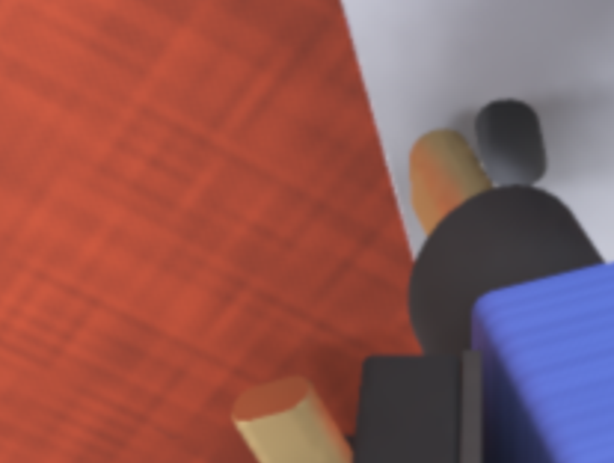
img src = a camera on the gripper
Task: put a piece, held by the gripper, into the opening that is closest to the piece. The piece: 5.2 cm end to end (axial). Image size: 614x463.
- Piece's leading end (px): (437, 172)
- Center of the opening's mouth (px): (511, 144)
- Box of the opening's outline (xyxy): [474, 98, 547, 189]
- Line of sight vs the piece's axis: 40 degrees
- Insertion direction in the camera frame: [0.00, -0.52, 0.86]
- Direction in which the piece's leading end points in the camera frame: [-0.34, -0.47, 0.82]
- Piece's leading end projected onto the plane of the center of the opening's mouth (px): (438, 160)

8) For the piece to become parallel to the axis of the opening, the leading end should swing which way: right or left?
Right

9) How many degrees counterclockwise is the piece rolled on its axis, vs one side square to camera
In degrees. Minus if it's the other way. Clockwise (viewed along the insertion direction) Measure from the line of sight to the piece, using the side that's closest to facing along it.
-22

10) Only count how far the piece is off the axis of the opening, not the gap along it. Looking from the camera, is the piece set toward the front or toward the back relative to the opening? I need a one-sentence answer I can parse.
It is set toward the back.

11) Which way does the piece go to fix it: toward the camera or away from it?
Toward the camera, 2.1 mm.

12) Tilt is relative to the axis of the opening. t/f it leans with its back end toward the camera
true

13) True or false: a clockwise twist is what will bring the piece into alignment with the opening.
False

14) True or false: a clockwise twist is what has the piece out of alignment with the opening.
True
